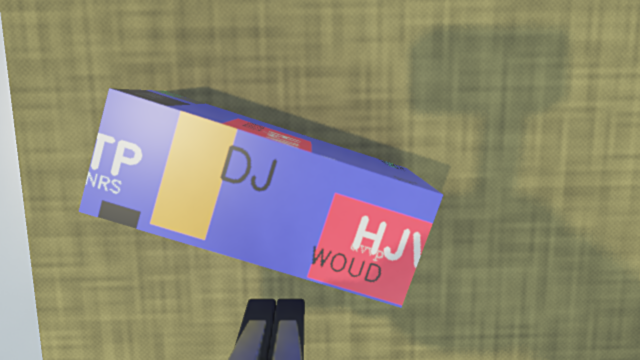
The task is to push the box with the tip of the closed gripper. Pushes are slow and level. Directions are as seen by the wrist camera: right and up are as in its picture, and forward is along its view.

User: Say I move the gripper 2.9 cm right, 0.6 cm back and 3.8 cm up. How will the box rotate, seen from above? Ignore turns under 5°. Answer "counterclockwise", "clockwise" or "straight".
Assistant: counterclockwise
